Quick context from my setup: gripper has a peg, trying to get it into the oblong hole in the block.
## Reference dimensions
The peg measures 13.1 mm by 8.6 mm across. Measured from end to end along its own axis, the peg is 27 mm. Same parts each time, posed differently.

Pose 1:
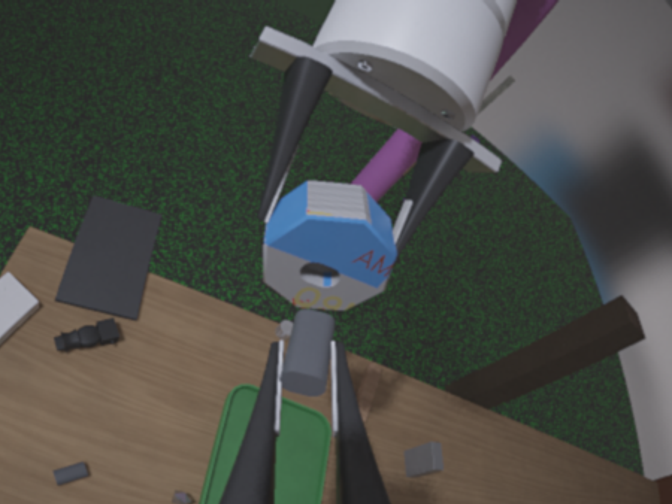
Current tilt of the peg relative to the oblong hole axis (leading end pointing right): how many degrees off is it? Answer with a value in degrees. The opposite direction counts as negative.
6.9
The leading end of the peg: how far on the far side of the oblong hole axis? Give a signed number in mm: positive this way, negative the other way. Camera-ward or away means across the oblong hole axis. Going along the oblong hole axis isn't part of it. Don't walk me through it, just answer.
3.4
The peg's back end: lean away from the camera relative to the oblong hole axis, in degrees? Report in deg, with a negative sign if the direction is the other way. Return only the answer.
-12.4
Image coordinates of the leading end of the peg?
(315, 321)
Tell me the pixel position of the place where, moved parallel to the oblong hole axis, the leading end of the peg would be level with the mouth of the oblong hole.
(315, 281)
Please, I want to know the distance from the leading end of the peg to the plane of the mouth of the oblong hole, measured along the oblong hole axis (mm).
17.7 mm

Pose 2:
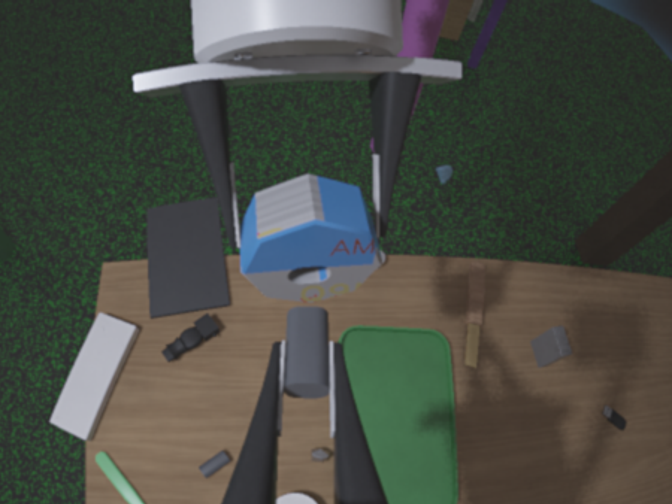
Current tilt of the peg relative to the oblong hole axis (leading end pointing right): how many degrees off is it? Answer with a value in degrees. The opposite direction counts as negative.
5.8
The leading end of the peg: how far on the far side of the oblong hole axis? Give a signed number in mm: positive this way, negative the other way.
0.0
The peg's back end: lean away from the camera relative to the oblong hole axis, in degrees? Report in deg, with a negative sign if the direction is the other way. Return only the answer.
-11.8
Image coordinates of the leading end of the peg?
(307, 315)
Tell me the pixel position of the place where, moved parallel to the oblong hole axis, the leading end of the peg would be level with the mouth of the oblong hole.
(303, 275)
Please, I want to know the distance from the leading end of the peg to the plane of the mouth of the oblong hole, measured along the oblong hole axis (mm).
14.9 mm

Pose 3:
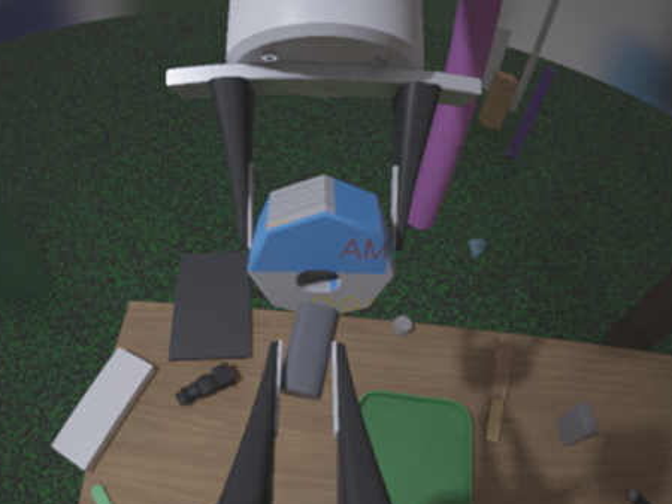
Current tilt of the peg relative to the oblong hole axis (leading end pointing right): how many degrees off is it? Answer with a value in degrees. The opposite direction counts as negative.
12.8
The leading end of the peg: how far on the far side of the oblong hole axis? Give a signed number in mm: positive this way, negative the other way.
3.1
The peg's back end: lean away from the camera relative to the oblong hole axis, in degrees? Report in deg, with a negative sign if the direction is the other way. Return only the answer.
16.2
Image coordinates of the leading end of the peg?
(319, 309)
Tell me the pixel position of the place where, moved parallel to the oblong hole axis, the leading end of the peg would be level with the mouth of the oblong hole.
(319, 287)
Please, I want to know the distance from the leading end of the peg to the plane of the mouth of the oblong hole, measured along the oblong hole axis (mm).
9.2 mm

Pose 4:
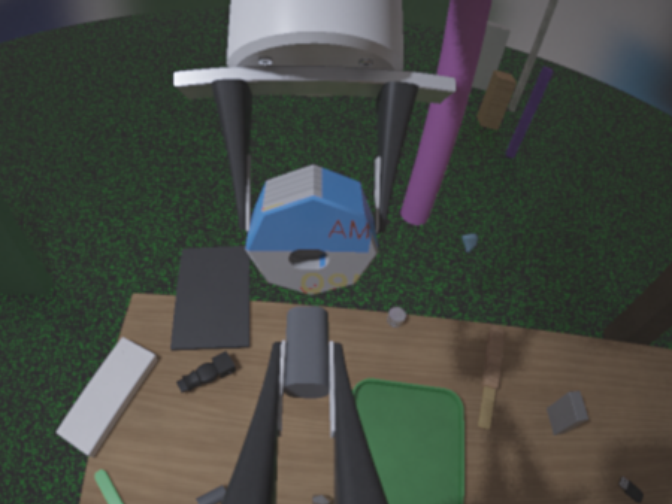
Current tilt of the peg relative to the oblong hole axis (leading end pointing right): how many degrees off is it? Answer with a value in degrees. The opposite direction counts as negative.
0.0
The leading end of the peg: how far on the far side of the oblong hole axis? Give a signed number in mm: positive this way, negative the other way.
0.0
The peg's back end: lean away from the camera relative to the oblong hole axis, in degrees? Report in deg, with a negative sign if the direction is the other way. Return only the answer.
0.0
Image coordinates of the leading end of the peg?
(307, 315)
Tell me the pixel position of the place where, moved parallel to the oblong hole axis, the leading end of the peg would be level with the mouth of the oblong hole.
(308, 259)
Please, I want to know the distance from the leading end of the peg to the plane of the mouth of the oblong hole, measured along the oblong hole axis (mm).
25.8 mm

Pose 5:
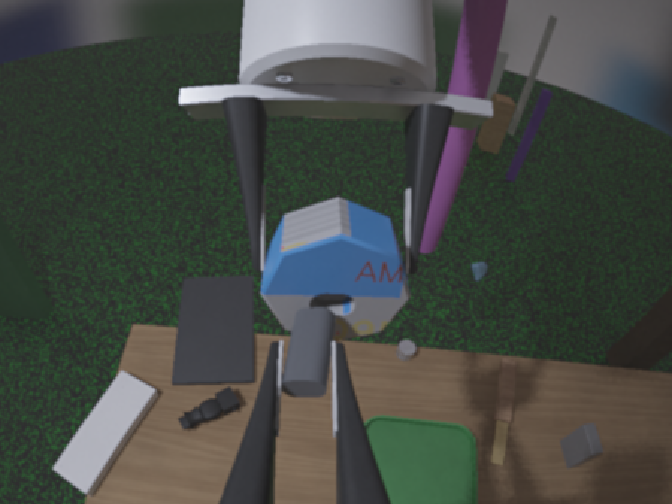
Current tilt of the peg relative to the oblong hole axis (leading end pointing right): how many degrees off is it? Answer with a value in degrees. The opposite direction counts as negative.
7.1
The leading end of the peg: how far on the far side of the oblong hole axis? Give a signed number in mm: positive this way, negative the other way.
3.4
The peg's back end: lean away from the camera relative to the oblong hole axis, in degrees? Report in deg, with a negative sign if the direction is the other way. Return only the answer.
-0.3
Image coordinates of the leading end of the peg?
(315, 317)
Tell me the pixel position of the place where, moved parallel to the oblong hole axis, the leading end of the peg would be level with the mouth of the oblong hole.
(315, 312)
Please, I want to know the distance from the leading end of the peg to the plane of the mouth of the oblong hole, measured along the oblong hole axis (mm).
2.0 mm

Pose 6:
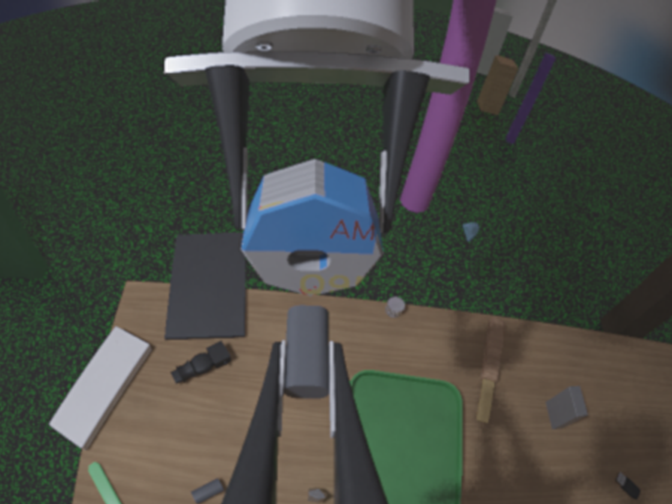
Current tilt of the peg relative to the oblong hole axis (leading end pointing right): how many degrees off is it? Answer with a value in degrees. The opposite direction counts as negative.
0.4
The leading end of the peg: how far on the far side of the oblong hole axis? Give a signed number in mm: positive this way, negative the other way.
4.9
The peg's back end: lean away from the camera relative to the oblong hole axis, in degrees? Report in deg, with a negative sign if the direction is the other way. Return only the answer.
0.8
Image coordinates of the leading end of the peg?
(308, 313)
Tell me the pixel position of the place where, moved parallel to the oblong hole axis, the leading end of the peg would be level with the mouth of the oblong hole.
(309, 270)
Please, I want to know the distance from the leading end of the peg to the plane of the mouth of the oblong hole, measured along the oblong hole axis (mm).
18.6 mm

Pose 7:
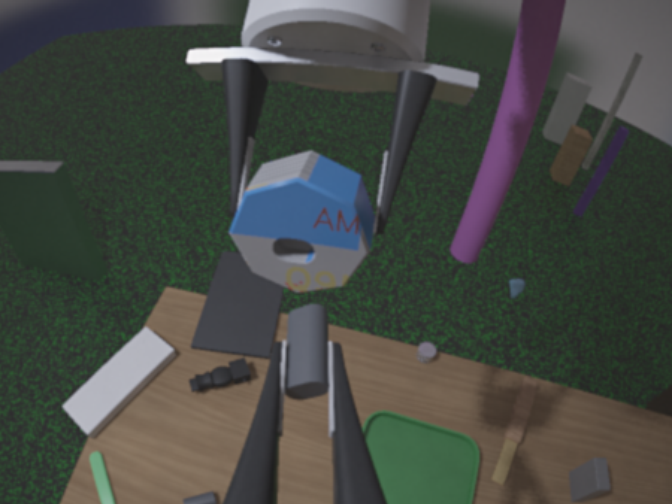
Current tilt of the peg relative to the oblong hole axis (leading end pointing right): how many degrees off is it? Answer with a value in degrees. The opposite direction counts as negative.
-11.9
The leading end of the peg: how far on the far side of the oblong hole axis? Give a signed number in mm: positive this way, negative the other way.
9.1
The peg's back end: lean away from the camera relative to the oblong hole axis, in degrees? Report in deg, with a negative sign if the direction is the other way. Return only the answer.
1.0
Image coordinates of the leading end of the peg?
(307, 315)
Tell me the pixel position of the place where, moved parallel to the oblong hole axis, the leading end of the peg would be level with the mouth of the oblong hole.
(318, 280)
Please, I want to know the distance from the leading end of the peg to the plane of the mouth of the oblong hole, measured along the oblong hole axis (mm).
16.8 mm

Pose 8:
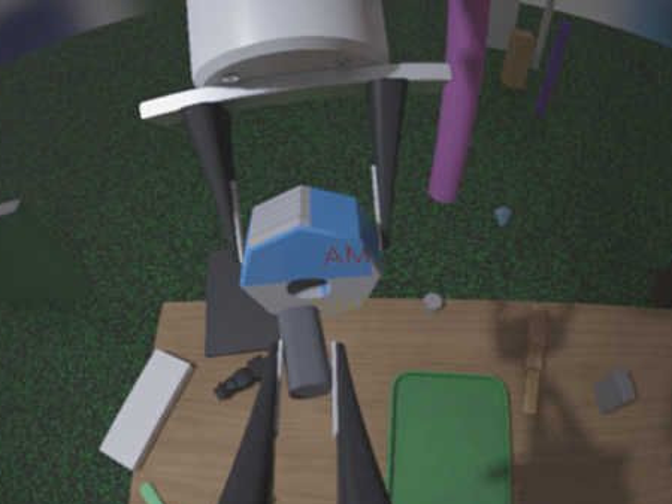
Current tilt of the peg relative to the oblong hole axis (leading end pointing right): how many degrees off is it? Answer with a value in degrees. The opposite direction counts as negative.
-8.7
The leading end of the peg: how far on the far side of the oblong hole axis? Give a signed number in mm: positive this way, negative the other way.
0.4
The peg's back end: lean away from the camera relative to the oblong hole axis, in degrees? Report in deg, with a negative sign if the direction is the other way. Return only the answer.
-1.2
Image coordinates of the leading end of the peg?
(298, 314)
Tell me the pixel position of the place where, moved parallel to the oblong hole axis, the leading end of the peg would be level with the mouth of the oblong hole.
(299, 289)
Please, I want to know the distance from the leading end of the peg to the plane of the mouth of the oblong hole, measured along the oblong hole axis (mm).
10.4 mm
